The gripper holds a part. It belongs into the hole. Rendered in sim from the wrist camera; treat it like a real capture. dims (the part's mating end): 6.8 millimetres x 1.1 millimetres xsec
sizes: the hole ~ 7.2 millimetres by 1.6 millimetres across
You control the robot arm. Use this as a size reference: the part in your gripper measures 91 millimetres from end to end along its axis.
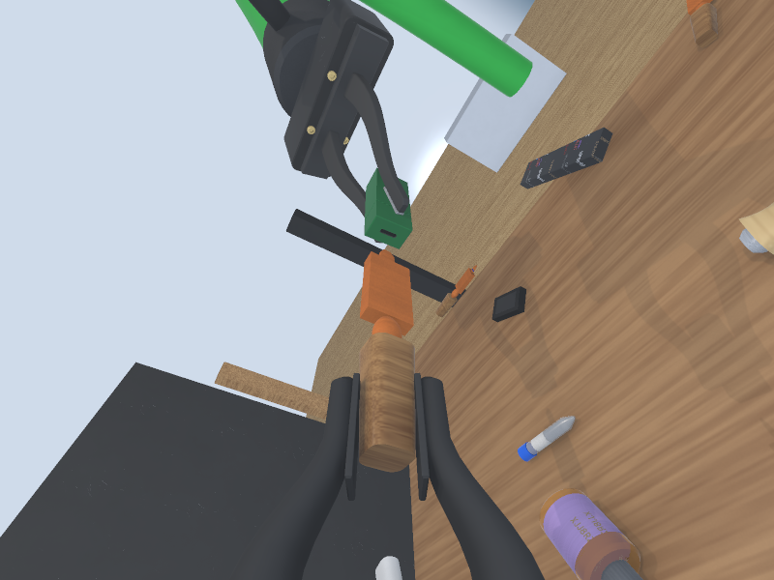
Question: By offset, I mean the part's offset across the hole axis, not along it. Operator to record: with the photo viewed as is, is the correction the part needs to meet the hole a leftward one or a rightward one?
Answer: Rightward
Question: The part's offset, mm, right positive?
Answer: -1 mm
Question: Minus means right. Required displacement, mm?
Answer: -1 mm
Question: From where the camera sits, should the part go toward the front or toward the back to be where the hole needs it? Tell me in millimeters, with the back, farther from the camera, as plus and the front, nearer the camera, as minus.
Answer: -2 mm
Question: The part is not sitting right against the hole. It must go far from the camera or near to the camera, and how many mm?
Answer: Near to the camera, by 2 mm.
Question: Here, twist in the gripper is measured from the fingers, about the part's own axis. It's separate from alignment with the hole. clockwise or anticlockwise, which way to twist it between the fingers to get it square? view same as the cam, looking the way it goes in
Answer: anticlockwise
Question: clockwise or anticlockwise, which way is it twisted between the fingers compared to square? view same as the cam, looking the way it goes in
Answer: clockwise
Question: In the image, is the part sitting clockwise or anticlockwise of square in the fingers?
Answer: clockwise
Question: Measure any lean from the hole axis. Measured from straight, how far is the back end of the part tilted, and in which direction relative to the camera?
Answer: 8°, toward the camera
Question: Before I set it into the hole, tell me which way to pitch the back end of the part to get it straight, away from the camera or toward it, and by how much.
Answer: Away from the camera by 8°
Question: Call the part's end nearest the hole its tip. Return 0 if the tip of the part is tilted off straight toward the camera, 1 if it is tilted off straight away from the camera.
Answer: 1
